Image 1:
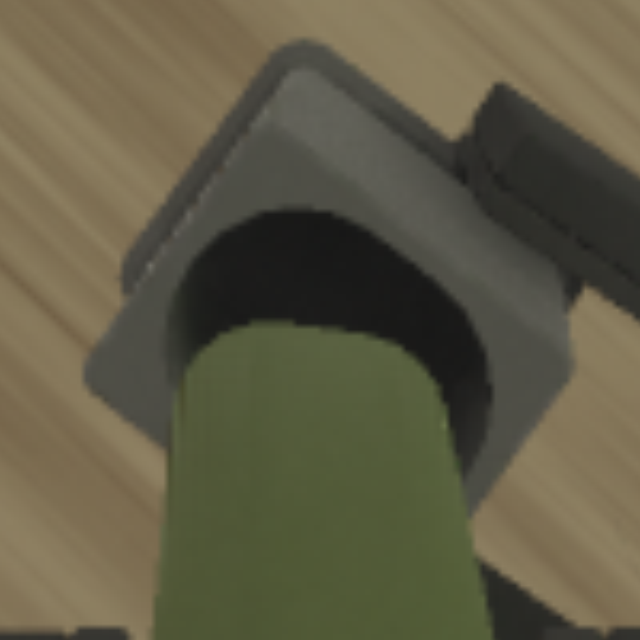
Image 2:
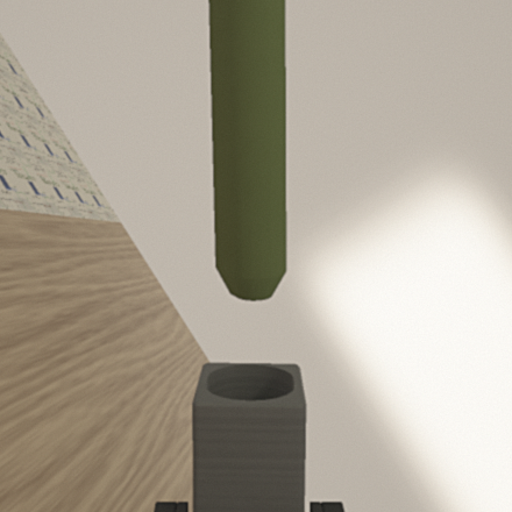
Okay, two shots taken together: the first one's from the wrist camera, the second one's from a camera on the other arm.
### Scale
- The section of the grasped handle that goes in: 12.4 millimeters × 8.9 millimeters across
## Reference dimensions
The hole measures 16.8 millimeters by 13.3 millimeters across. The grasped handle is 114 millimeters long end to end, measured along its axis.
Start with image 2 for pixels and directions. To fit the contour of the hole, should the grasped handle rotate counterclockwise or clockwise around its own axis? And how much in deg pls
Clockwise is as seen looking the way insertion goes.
29° clockwise

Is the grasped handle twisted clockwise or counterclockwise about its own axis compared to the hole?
Counterclockwise

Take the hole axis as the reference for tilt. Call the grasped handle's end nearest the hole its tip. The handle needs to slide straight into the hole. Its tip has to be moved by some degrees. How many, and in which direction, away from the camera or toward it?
5 degrees, toward the camera.

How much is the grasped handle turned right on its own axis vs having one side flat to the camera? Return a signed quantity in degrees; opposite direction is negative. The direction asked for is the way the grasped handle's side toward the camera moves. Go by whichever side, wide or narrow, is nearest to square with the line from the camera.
28

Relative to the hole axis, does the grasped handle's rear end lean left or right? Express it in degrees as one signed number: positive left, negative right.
1

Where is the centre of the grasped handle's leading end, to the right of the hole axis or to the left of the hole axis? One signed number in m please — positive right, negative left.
0.0000

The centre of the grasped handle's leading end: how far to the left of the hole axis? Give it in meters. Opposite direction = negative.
0.0000
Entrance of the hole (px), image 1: (327, 369)
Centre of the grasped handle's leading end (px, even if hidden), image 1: (308, 409)
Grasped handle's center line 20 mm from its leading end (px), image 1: (315, 522)
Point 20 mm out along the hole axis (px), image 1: (308, 438)
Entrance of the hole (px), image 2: (250, 381)
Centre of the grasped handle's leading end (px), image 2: (250, 294)
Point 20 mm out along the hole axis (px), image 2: (251, 250)
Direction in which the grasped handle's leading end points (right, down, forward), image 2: [0.02, 0.98, 0.21]
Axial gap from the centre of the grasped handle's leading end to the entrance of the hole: 0.0134 m
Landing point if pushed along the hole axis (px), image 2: (250, 380)
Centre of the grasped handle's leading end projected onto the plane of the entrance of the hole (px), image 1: (321, 365)
